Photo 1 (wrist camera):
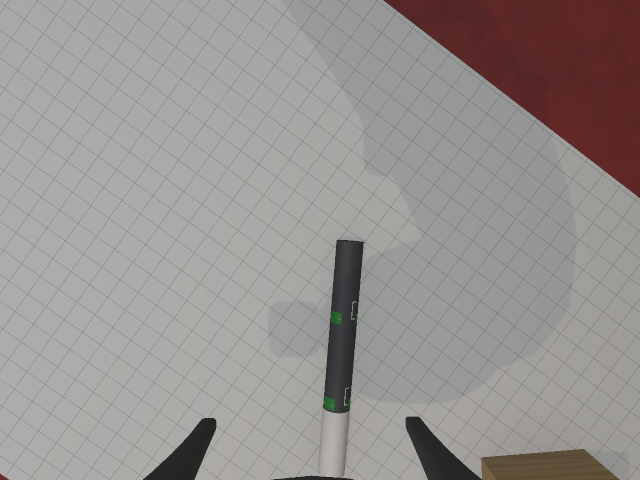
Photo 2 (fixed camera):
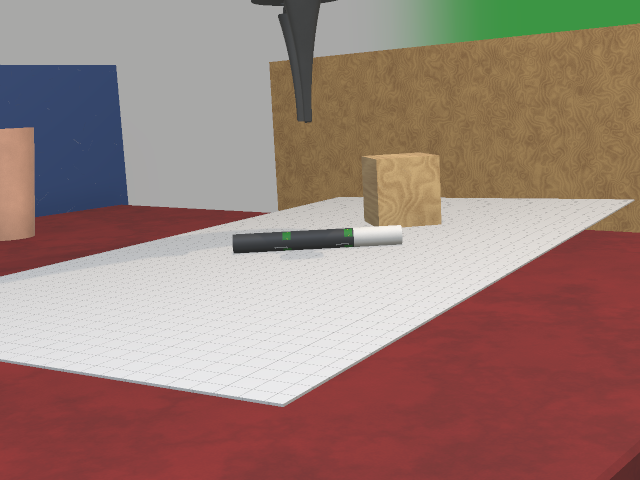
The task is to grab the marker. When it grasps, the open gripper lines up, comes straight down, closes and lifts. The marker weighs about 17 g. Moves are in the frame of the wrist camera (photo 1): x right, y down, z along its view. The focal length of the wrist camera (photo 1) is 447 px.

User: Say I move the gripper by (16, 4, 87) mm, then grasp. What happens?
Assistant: The fingers miss it, and close on air.

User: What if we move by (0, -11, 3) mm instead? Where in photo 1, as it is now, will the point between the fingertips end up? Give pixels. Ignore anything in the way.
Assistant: (311, 392)

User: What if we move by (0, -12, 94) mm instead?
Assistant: (314, 337)

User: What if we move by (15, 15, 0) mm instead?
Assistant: (351, 463)
